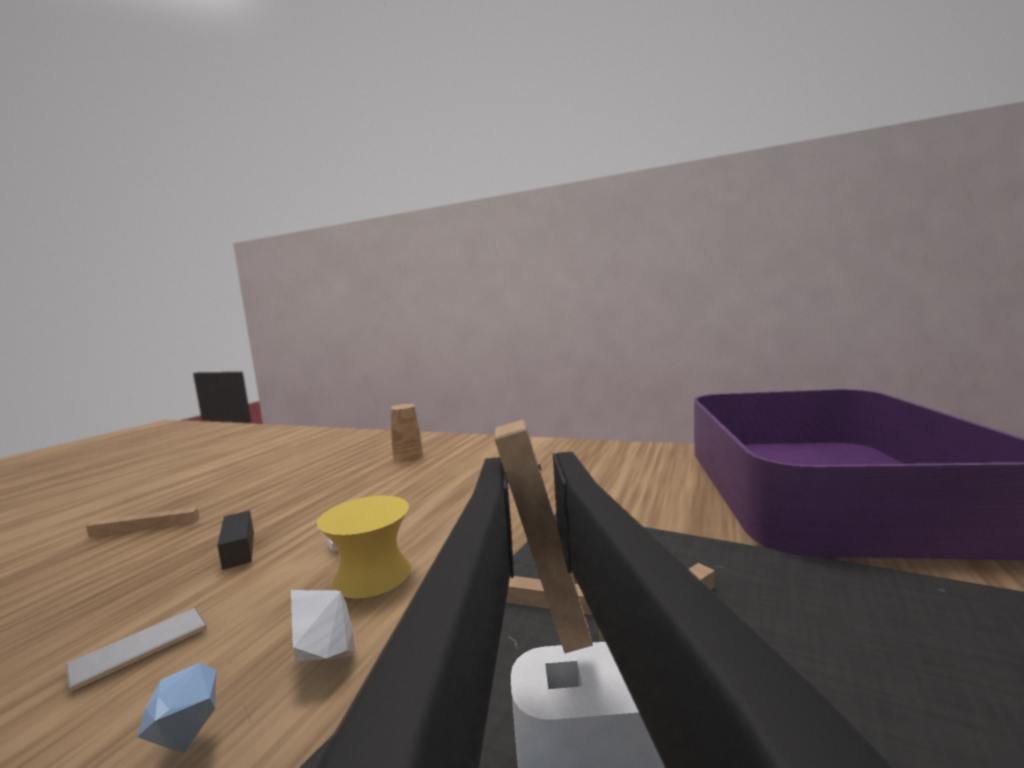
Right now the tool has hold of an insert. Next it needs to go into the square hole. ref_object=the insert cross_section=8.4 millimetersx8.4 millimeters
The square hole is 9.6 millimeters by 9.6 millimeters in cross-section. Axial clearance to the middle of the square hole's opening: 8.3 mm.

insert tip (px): x=576, y=639
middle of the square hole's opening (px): x=563, y=674
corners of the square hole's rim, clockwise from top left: x=545, y=663, x=577, y=660, x=582, y=686, x=548, y=689
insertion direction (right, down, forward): [0.07, 0.98, 0.16]
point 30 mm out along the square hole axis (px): x=557, y=578
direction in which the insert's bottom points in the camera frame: [0.29, 0.93, 0.21]
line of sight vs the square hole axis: 49°
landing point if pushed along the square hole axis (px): x=578, y=665

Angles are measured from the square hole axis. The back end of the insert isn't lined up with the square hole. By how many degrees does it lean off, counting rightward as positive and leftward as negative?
-12°

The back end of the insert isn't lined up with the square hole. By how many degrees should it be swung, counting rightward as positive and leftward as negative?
+12°

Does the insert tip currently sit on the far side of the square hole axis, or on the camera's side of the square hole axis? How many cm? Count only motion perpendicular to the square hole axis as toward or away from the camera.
0.3 cm to the far side

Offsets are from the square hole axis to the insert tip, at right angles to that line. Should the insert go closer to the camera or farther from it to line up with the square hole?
Closer

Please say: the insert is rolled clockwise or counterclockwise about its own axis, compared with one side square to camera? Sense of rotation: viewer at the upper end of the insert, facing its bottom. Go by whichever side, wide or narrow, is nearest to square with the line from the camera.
clockwise

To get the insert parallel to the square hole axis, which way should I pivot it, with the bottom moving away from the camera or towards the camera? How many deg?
4° towards

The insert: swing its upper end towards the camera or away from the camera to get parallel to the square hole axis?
away
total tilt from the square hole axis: 13°
